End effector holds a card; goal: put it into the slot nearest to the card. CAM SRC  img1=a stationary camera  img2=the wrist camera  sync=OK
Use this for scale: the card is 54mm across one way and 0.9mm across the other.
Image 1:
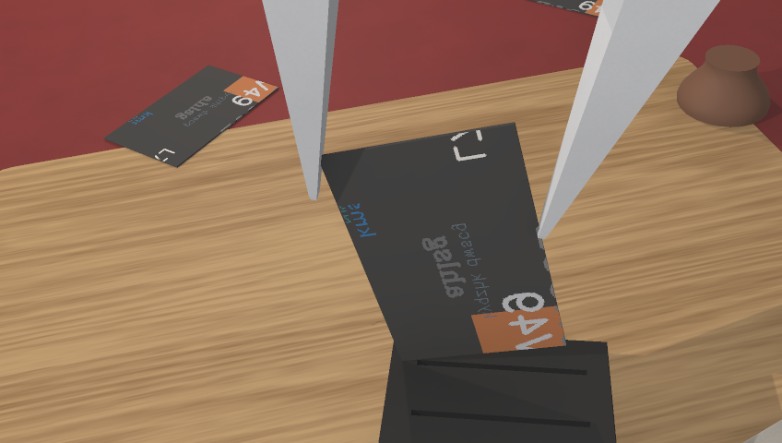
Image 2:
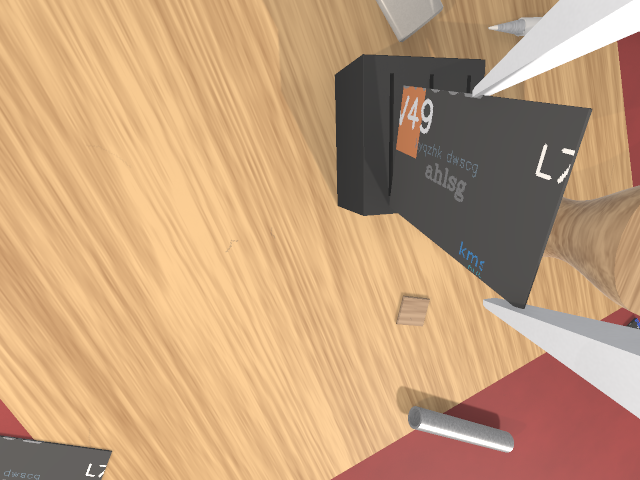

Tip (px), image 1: (482, 352)
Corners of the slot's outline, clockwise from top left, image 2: (389, 73), (394, 73), (392, 195), (388, 195)
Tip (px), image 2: (396, 150)
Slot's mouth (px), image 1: (500, 367)
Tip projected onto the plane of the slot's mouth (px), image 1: (481, 365)
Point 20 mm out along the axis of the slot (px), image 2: (413, 133)
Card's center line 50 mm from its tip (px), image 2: (463, 182)
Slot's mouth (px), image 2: (391, 136)
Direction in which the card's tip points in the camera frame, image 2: [-0.27, -0.43, 0.86]
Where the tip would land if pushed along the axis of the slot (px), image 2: (390, 150)
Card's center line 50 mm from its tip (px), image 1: (445, 239)
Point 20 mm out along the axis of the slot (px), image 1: (503, 326)
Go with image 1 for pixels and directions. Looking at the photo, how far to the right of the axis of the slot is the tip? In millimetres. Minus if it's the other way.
-6.3
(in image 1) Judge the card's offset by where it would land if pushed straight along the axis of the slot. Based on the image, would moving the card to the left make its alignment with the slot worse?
Yes
